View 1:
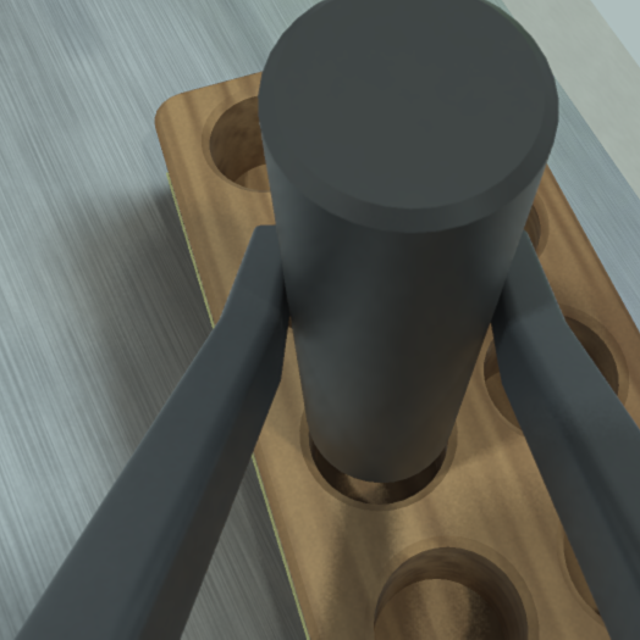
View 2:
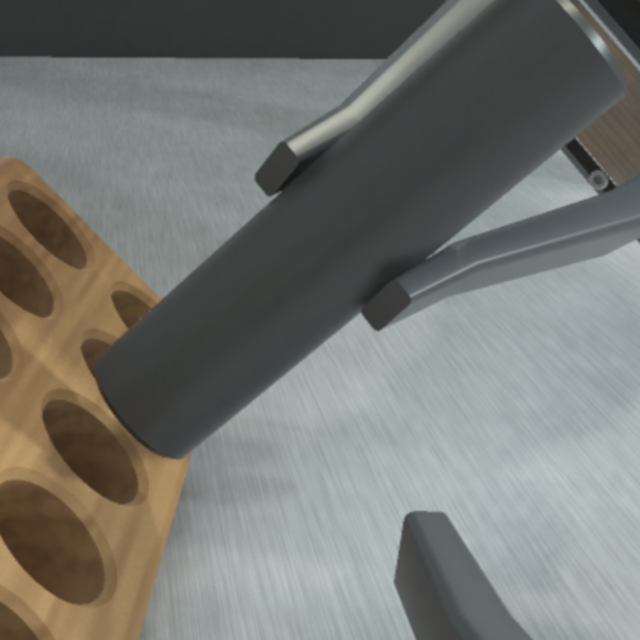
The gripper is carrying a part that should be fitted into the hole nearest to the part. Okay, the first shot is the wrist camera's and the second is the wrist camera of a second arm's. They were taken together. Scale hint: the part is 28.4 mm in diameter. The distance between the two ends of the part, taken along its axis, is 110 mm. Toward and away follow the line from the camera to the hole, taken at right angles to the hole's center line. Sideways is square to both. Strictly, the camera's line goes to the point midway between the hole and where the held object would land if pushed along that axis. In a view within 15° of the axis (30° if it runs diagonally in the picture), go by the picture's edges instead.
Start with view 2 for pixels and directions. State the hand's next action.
Swing the part's rear end 4° to the near side, pivoting on its leading end. Then slide it straight in.
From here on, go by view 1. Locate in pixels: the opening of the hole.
[378, 431]
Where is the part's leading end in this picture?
[380, 409]
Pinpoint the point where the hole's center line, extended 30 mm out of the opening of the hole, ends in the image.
[382, 375]
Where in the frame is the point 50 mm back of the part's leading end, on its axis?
[388, 316]
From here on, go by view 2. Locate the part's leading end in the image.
[136, 411]
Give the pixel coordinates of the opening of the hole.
[96, 446]
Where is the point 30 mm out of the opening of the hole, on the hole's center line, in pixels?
[193, 361]
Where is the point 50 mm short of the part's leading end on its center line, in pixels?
[317, 255]
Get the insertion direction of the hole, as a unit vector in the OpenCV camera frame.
[-0.68, 0.58, 0.45]
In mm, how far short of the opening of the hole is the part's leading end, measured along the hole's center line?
12.7 mm
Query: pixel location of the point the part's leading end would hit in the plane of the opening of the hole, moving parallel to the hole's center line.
[96, 446]
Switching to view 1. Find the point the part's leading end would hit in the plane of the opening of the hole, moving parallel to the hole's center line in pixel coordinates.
[378, 431]
